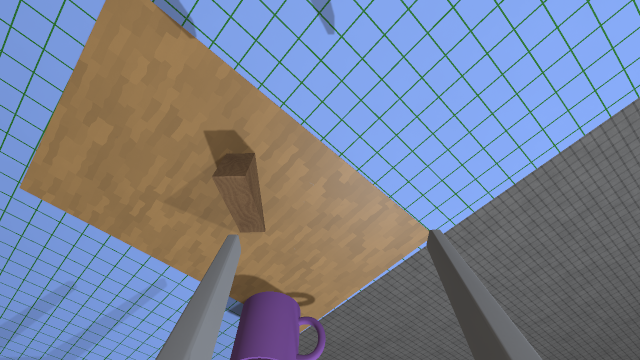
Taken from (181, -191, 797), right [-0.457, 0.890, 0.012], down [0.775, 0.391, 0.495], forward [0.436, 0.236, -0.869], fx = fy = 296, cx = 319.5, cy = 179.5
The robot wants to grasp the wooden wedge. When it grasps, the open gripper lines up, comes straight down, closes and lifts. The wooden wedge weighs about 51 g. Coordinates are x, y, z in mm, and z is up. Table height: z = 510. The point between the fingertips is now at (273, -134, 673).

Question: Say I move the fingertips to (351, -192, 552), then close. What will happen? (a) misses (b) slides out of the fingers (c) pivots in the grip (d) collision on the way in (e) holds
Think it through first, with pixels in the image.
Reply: Open fingertips: (183, 191) and (289, 188)
Their height above the table: 42 mm
Way in: clear.
The fingers overlap it by 3 mm from their tips.
Width at the pads: 30 mm
Once gripped, the pads press on it head-on.
Weight: about 51 g
Center of mass: (242, 191), 20 mm horizontally from the middle of where it's gripped
The pads can hold that.
Answer: e

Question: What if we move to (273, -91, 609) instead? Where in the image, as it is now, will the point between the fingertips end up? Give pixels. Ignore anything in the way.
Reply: (378, 202)

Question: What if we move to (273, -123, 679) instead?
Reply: (352, 254)

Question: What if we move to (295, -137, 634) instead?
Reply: (311, 221)

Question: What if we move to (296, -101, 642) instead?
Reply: (357, 248)

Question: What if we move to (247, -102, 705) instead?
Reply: (430, 271)

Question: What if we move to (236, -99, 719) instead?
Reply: (468, 284)

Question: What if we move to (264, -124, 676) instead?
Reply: (357, 238)

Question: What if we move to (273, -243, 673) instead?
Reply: (124, 157)
